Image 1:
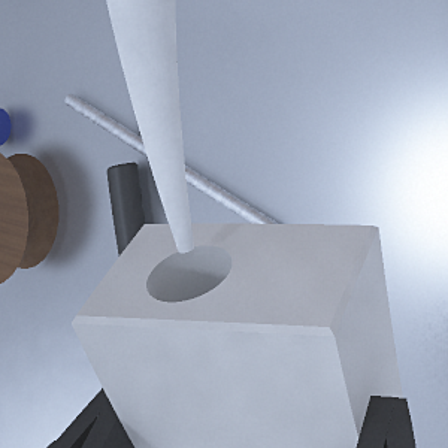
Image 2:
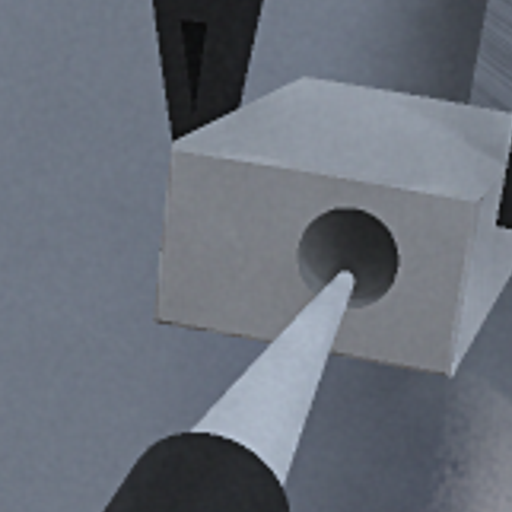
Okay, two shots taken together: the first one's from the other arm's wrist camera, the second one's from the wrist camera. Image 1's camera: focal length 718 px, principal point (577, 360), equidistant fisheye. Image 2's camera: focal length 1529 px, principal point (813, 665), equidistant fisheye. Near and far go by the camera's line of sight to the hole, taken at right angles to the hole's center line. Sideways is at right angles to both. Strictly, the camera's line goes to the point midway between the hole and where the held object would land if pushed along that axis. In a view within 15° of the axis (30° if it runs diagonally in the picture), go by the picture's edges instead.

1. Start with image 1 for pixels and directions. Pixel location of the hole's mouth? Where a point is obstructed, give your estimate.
(188, 272)
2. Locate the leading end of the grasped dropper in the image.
(186, 248)
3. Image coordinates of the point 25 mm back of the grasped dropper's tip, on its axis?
(147, 43)
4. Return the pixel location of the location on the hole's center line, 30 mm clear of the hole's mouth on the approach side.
(125, 32)
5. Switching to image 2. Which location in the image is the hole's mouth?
(347, 258)
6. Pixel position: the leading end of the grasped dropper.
(345, 280)
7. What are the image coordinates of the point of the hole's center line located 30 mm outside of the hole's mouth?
(265, 343)
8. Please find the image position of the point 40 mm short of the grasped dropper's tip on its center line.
(231, 468)
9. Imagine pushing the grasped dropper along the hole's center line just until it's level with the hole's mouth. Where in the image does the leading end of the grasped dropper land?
(350, 275)
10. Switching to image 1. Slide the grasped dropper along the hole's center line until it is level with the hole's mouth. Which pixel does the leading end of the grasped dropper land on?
(190, 263)
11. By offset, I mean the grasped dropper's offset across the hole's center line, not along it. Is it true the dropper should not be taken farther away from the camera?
Yes
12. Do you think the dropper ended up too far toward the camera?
No
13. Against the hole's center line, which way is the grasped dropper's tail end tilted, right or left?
right
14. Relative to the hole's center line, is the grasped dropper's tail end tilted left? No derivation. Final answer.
no
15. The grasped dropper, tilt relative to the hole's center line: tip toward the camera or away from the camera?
toward
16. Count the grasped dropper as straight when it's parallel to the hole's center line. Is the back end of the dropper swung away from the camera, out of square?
Yes
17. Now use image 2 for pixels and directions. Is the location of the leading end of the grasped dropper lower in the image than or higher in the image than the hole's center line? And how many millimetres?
lower, 1.8 mm
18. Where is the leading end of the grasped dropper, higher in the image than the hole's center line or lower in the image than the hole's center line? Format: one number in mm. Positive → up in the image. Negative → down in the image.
-1.8
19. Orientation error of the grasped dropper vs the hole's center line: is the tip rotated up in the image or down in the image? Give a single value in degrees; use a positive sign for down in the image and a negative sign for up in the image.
-7
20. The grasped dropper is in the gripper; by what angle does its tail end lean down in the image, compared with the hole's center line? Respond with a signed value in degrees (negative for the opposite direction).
7
